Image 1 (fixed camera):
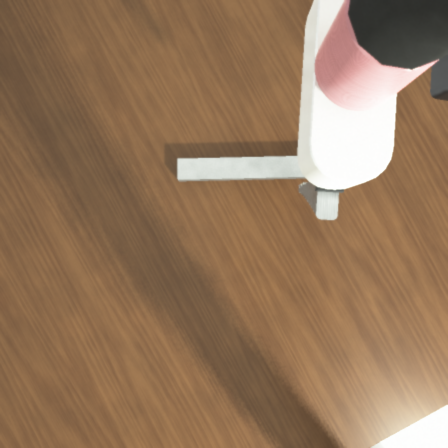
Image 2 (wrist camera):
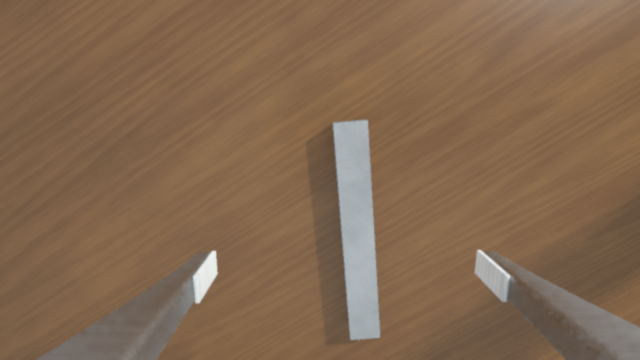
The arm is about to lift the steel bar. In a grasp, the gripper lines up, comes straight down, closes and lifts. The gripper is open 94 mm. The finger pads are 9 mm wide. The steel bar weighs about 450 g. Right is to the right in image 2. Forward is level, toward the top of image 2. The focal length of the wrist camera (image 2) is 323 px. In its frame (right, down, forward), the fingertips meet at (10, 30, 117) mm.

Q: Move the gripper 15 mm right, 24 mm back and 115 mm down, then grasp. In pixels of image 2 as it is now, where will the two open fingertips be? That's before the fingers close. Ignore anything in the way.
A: (289, 219) and (417, 218)

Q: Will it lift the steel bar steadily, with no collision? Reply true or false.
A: true
